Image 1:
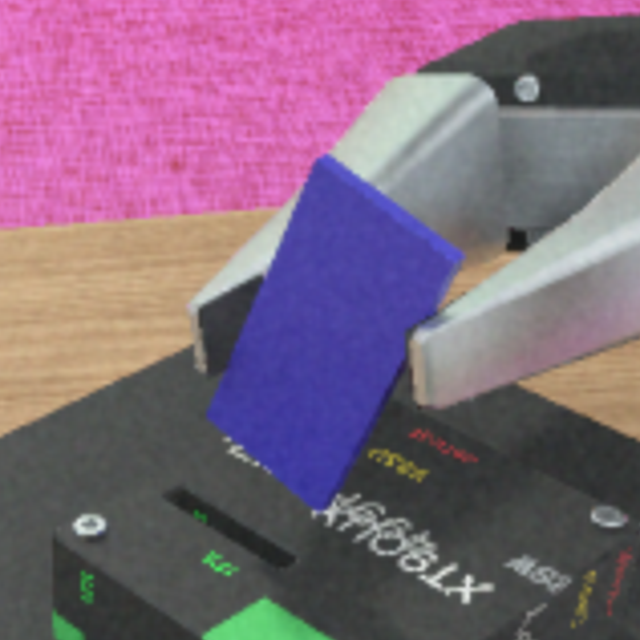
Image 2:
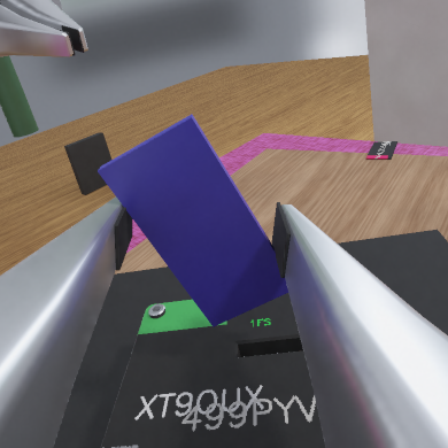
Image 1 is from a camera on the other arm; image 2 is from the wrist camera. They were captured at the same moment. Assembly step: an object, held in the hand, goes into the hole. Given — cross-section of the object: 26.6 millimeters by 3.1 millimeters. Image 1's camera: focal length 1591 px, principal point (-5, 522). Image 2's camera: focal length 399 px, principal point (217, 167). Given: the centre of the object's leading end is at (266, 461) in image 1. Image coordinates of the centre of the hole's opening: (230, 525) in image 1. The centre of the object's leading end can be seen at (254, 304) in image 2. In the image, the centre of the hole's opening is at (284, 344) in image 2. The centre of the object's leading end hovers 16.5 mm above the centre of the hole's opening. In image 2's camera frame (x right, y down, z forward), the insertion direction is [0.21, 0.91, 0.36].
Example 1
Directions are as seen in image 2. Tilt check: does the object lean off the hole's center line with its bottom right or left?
right

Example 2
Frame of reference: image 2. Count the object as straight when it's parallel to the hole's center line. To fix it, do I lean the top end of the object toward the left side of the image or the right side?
Right side

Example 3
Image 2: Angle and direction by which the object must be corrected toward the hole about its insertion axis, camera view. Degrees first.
4° clockwise

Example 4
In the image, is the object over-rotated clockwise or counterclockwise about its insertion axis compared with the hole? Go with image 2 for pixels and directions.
counterclockwise
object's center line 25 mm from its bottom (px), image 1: (316, 357)
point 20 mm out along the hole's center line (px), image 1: (238, 431)
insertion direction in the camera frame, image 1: [0.03, 0.80, 0.59]
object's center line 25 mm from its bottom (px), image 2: (209, 239)
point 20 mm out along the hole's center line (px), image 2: (273, 290)
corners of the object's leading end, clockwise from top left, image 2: (213, 319), (295, 281), (297, 289), (213, 327)
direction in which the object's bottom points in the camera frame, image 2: [0.50, 0.80, 0.32]
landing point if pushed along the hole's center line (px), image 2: (263, 348)
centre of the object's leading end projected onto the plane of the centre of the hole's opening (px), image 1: (259, 538)
